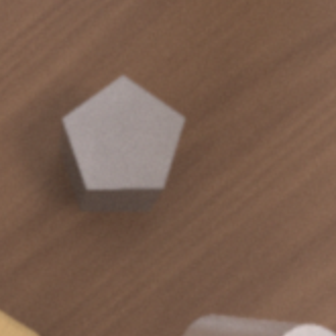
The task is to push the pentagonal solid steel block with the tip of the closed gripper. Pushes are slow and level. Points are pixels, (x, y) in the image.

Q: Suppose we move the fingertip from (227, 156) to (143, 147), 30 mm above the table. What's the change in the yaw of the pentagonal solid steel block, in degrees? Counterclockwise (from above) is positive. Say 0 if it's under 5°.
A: 0
